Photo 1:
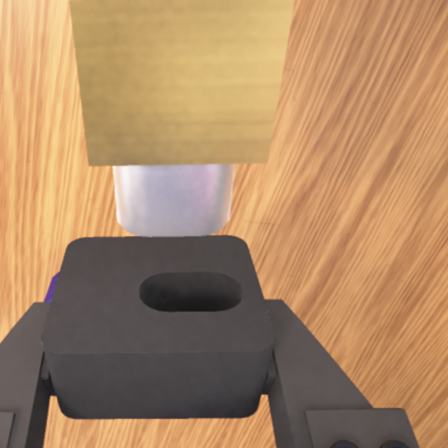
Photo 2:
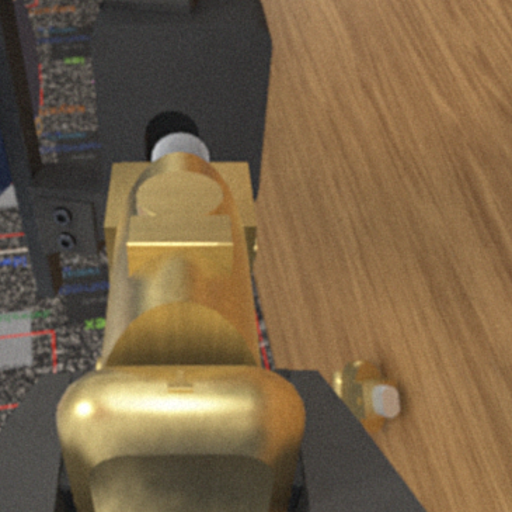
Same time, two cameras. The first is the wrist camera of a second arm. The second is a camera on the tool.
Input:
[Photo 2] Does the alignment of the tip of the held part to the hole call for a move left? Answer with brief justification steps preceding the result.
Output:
Tip at (180, 177), hole at (172, 155)
Gap along the axis ≈ 15.2 mm
Pushed straight in, it lands at (180, 140)
Its miss has a component of 8.2 px right
Scale that way ≈ 4.49 px/mm
Offset = 8.2 / 4.49 = 1.8 mm
Final answer: yes
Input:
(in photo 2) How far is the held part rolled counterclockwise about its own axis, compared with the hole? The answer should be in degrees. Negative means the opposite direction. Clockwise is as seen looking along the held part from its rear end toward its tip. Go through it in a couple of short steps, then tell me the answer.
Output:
Across its tip, its midline runs from (154, 177) to (207, 176)
Matched to the hole, that would run from (154, 177) to (207, 176)
So it's rolled about 0°
Final answer: 0
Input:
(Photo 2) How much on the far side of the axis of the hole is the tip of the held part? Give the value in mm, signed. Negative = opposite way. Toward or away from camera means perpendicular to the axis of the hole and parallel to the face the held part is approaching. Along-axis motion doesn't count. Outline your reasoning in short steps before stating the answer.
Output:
Photo 2: tip at (180, 177), hole at (172, 155)
Photo 1: tip at (173, 220), hole at (190, 290)
Let g be the gap along the axis, d the offset away from photo 2's camera, and s the offset to the right in photo 2
s ≈ 1.8 mm
In photo 2 it looks 4.2 mm out along the axis: 0.49 g + 0.87 d - 0.01 s = 4.2
In photo 1 it looks 12.5 mm out along the axis: 0.76 g + 0.05 d + 0.65 s = 12.5
Solving: g = 15.2 mm, d = -3.7 mm
Final answer: -3.7
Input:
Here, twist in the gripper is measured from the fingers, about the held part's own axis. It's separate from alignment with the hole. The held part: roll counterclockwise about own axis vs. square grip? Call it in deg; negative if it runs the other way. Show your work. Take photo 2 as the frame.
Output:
Across its tip, its midline runs from (154, 177) to (207, 176)
Square in the fingers, that would run from (154, 177) to (207, 176)
So it's rolled about 0°
Final answer: 0
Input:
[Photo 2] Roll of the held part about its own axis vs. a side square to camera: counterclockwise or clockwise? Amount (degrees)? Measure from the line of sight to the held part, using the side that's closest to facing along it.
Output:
0 deg
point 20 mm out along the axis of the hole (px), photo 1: (195, 201)
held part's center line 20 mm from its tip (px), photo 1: (174, 104)
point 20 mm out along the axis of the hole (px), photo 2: (171, 205)
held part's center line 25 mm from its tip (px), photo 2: (180, 252)
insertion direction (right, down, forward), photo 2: [-0.01, -0.72, 0.69]
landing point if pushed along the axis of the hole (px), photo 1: (171, 285)
